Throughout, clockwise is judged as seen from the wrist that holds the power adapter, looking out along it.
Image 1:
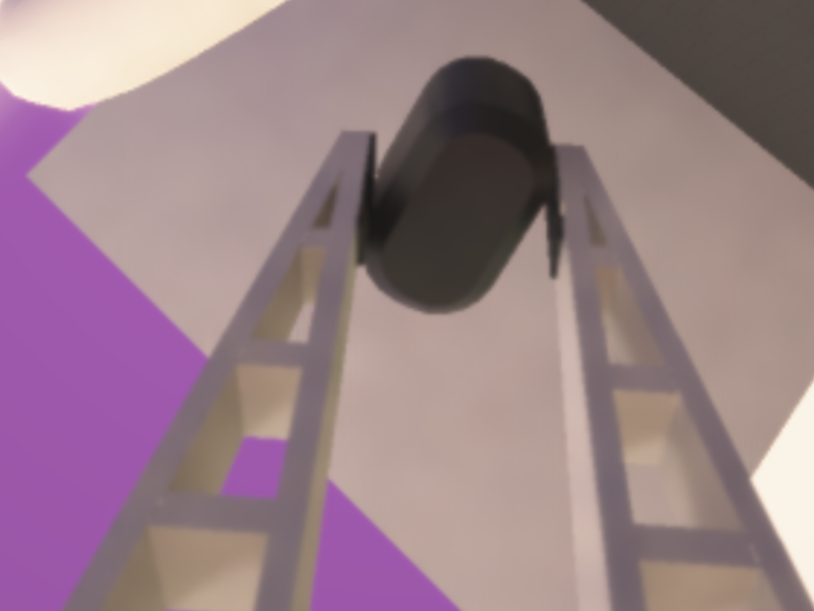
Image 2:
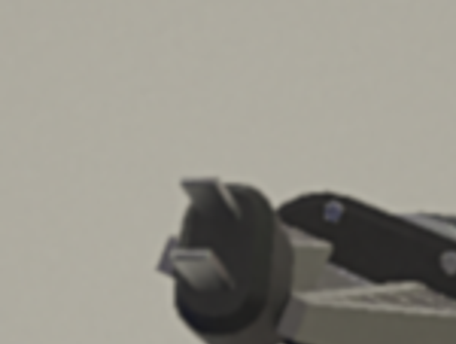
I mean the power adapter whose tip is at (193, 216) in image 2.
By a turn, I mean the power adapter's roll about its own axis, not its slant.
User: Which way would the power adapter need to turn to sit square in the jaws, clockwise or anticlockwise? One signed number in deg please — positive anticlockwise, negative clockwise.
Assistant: 25.5
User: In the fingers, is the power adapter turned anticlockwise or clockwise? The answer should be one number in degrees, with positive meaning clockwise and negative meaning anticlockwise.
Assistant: 25.5
